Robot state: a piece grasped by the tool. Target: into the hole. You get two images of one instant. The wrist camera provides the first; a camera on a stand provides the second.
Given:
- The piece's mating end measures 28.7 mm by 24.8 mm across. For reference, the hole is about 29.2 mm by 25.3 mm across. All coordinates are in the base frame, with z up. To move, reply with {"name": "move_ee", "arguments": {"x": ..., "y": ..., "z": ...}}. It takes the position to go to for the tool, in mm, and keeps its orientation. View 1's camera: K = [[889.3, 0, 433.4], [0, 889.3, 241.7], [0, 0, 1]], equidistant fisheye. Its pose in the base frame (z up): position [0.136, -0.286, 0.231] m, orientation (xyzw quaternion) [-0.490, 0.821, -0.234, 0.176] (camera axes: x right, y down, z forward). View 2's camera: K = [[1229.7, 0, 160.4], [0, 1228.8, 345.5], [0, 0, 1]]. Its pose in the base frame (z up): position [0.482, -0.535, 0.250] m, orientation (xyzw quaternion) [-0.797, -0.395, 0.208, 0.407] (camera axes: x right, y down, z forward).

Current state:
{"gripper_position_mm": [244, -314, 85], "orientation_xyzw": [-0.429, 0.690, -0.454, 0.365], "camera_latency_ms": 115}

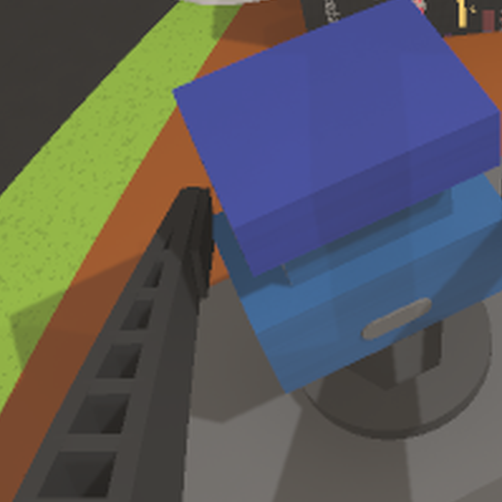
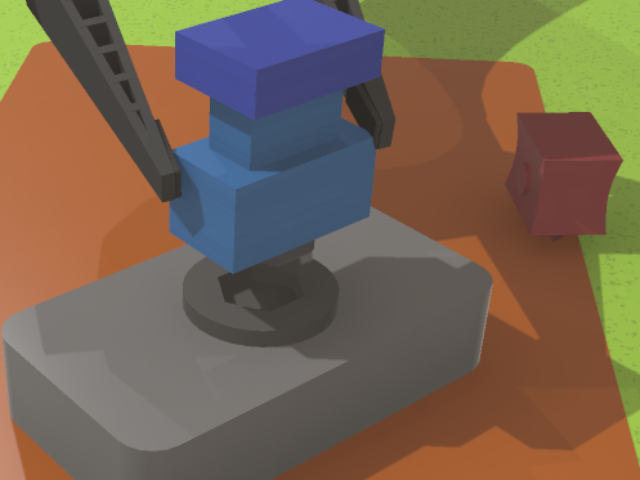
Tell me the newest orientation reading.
[-0.429, 0.690, -0.454, 0.365]
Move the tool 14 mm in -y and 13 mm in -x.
{"name": "move_ee", "arguments": {"x": 231, "y": -328, "z": 85}}
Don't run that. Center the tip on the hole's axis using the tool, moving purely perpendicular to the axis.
{"name": "move_ee", "arguments": {"x": 243, "y": -316, "z": 85}}
